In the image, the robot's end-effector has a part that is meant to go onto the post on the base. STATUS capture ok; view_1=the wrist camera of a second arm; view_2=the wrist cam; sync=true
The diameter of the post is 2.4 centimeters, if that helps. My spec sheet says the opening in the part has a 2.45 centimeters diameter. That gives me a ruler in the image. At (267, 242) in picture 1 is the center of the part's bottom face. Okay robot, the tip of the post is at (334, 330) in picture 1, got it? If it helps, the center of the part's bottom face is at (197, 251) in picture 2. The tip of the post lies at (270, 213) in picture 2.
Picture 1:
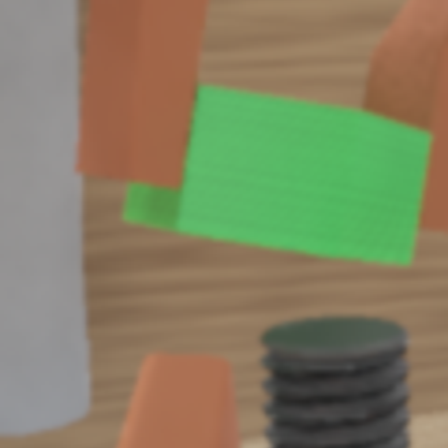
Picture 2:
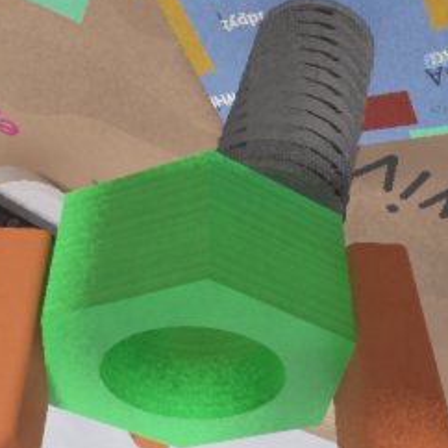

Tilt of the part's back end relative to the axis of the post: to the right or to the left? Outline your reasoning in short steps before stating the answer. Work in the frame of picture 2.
Leading end at (197, 251)
20 mm back along its center line: (192, 373)
If it were straight, that would be at (158, 369)
The difference has a component of 34.1 px to the right
At about 7.59 px/mm, that's 34.1 / 7.59 = 4.5 mm
Its back end leans asin(4.5 / 20) = 13° that way, so its leading end points to the left
Final answer: Right
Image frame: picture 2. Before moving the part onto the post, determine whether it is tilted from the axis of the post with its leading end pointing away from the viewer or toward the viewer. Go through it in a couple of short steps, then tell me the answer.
If it were straight, the part would be seen about 55° from end-on
It's seen about 53° from end-on
Its back end leans 55 - 53 = 2° toward the viewer, so its leading end points away from the viewer
Final answer: Away
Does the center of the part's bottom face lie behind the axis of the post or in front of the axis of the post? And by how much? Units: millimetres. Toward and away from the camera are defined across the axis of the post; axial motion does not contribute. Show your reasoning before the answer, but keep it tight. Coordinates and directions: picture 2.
Picture 2: leading end at (197, 251), post at (270, 213)
Picture 1: leading end at (267, 242), post at (334, 330)
Let g be the gap along the axis, d the offset away from picture 2's camera, and s the offset to the right in picture 2
s ≈ -9.1 mm
In picture 2 it looks 8.3 mm out along the axis: 0.78 g + 0.63 d + 0.03 s = 8.3
In picture 1 it looks 13.7 mm out along the axis: 0.97 g - 0.2 d + 0.09 s = 13.7
Solving: g = 14.2 mm, d = -3.9 mm
Final answer: 3.9 mm in front
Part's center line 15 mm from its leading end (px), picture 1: (282, 145)
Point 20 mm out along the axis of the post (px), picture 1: (330, 202)
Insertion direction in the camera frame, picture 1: [0.03, 0.99, 0.17]
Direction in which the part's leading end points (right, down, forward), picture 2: [0.04, -0.73, 0.68]
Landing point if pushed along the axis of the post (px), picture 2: (220, 182)
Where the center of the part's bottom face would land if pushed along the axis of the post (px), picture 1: (270, 333)
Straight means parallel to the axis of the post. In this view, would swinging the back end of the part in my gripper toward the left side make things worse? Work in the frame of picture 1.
No
